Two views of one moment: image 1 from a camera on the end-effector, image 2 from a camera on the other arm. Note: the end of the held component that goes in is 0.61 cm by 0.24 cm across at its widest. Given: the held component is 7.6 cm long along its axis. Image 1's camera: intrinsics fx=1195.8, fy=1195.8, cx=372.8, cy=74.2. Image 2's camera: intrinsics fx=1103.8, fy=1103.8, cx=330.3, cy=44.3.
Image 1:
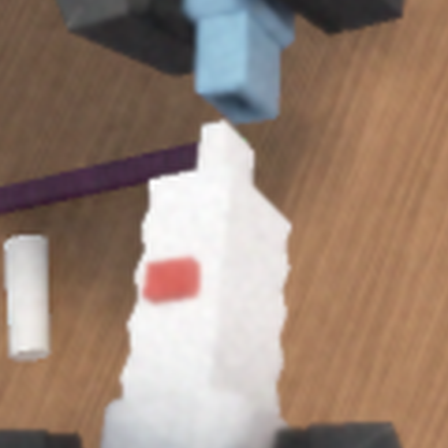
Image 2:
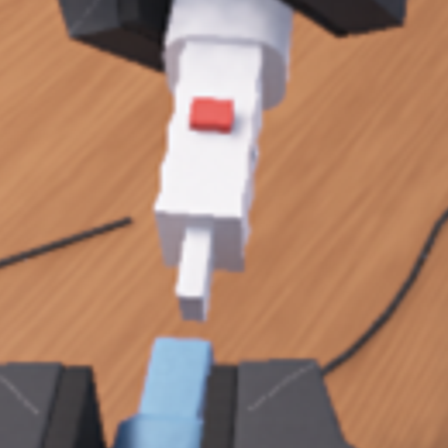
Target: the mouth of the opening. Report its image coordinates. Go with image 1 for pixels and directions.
(237, 106)
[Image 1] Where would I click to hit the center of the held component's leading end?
(228, 138)
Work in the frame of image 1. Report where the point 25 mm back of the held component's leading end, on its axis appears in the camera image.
(202, 403)
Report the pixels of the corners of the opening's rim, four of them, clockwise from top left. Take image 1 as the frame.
(211, 96), (237, 92), (263, 116), (238, 120)
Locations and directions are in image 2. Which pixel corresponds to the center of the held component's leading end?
(191, 308)
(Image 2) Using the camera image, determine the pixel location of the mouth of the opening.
(189, 363)
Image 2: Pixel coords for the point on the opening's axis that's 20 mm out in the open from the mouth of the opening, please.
(222, 191)
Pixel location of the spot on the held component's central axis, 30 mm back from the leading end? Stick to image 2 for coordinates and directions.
(229, 48)
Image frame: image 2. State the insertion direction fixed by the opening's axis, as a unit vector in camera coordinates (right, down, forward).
[-0.08, 0.69, -0.72]
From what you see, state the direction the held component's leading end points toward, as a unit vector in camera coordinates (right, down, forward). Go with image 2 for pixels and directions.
[-0.06, 0.80, -0.60]
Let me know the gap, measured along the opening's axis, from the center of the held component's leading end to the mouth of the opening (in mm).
4.2 mm
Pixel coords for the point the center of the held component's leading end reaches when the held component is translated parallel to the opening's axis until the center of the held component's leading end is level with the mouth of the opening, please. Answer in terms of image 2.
(183, 348)
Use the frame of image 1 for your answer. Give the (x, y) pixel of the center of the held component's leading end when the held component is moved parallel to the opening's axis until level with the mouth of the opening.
(230, 97)
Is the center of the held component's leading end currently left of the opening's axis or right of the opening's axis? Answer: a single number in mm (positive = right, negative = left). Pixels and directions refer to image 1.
-0.8
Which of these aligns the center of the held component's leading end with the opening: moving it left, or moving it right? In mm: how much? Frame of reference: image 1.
Right, 0.8 mm
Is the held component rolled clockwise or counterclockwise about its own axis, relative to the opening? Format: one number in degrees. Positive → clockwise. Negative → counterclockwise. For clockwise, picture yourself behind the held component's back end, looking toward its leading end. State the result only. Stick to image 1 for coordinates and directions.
-4
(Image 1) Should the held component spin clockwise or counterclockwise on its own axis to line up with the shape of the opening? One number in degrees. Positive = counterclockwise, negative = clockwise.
-4
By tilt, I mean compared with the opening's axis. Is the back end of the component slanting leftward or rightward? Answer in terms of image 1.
It slants leftward.
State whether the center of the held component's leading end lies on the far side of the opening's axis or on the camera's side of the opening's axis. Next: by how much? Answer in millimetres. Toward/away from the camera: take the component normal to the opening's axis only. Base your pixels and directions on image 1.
Camera's side, 2.3 mm
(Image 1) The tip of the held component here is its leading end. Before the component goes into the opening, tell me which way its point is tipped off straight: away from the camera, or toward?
Away
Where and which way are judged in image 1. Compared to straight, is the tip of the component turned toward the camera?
No
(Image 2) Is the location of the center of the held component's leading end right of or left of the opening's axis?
Left
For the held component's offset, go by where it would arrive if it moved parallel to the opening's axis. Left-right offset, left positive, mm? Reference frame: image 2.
0.8 mm
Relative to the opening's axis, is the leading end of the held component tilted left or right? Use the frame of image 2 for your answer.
Right
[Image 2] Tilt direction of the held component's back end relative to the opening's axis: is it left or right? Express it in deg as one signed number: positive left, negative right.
3
